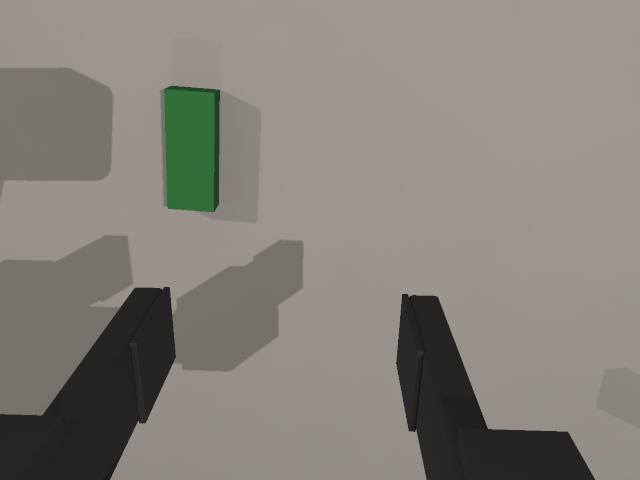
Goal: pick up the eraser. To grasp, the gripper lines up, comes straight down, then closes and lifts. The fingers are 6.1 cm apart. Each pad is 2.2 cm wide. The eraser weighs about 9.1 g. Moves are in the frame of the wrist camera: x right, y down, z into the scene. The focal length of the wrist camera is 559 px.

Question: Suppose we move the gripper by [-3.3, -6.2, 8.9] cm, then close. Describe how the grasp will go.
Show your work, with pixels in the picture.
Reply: Open fingertips: [151, 147] and [293, 151]
Their height above the table: 0.3 cm
Way in: clear.
The fingers overlap it by 0.8 cm from their tips.
Width at the pads: 2.0 cm
Once gripped, the pads press on it head-on.
Weight: about 9.1 g
Center of mass: [193, 150], 0.0 cm horizontally from the middle of where it's gripped
The pads can hold that.
Answer: It's held firmly, and lifts cleanly.

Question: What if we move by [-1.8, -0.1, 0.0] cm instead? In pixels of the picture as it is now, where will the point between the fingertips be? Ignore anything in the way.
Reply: [217, 323]

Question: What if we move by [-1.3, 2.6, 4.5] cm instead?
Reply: [257, 380]

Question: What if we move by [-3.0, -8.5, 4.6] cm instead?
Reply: [208, 65]

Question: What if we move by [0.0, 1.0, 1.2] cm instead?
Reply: [288, 353]

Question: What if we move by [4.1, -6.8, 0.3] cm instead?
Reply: [435, 78]

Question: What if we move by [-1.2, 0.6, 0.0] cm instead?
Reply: [240, 349]

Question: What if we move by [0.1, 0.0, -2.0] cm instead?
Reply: [285, 339]
